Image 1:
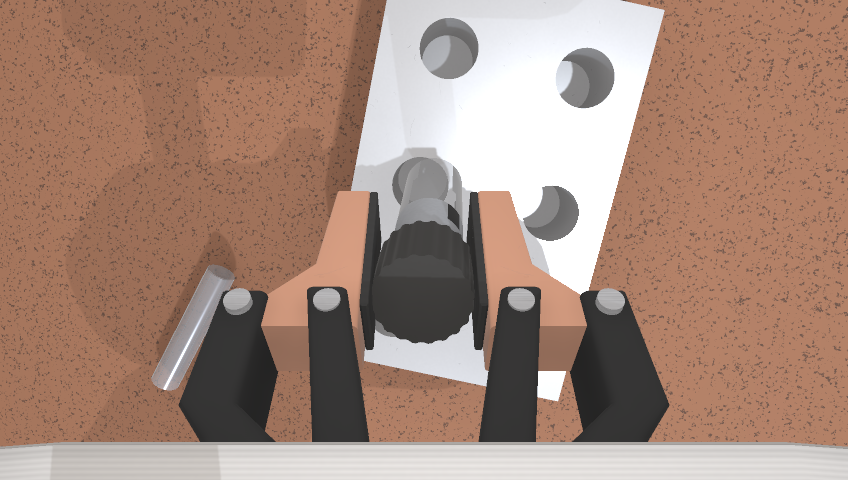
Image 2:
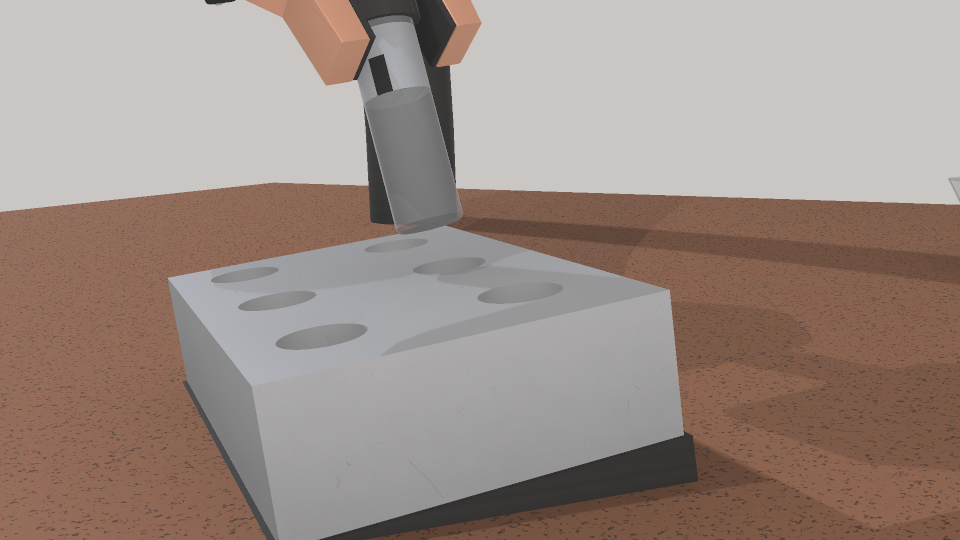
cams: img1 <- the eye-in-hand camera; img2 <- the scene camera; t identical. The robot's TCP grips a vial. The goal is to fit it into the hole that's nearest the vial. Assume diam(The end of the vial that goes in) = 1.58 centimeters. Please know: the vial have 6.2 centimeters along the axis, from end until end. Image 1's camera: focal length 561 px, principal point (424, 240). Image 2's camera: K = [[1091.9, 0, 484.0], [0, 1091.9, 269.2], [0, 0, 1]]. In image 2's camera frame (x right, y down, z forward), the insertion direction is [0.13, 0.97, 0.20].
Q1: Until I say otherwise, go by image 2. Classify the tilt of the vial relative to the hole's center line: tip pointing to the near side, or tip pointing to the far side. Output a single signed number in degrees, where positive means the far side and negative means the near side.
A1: -15
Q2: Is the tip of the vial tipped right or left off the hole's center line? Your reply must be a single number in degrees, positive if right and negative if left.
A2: 7
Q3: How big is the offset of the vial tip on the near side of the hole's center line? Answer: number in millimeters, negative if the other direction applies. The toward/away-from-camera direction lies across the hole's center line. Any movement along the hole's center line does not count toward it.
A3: 3.4
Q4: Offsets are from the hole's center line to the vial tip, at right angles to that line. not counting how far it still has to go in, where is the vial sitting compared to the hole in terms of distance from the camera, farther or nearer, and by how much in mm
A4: nearer, 3.4 mm
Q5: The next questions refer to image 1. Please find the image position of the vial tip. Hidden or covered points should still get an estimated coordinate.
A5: (434, 183)
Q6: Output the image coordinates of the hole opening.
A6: (420, 185)
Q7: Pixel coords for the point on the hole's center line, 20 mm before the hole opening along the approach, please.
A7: (418, 191)
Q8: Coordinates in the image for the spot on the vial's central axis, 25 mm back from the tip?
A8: (430, 219)
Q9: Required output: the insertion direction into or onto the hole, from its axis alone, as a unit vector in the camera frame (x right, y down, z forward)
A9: [0.02, -0.17, 0.98]
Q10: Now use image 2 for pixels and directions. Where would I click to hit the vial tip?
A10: (430, 226)
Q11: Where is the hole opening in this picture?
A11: (449, 265)
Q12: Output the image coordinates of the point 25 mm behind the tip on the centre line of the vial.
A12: (403, 121)
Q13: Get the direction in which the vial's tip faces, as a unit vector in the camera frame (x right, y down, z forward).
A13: [0.25, 0.97, -0.06]
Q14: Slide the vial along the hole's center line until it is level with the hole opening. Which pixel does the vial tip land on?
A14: (436, 270)
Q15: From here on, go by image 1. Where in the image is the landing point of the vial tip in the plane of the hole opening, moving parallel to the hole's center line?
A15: (434, 180)
